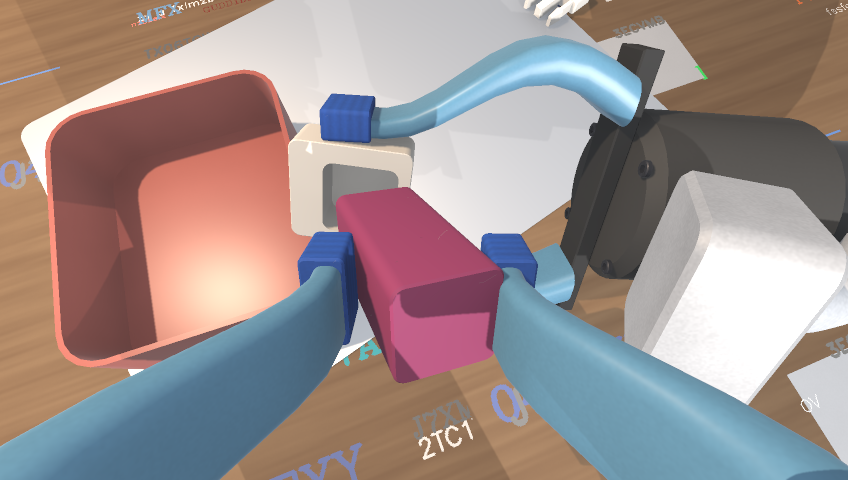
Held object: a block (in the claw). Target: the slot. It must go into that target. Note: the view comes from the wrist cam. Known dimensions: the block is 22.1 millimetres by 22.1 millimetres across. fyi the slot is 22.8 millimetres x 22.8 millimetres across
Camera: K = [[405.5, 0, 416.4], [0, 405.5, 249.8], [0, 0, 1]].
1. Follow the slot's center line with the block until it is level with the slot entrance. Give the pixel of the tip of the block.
(382, 205)

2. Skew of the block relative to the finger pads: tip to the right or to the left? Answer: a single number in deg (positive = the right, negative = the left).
-21

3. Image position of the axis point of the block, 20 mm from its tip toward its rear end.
(400, 259)

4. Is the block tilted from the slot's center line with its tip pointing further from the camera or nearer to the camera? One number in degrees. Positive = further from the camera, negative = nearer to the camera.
12

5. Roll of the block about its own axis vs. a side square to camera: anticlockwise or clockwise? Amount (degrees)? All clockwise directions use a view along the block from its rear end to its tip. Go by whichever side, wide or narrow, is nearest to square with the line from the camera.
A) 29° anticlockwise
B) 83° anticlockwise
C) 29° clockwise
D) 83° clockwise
C

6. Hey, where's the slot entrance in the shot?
(359, 201)

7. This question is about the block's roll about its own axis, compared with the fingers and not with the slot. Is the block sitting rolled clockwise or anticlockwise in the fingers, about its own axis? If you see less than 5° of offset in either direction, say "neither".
neither

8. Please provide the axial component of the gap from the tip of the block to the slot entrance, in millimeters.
14.0

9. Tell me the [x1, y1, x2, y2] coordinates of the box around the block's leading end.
[336, 186, 412, 266]

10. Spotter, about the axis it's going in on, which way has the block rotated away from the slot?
Counterclockwise

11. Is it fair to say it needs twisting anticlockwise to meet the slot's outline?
No

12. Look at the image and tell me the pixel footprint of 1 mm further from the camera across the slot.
2.9

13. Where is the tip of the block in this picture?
(377, 227)

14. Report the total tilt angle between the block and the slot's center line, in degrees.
23
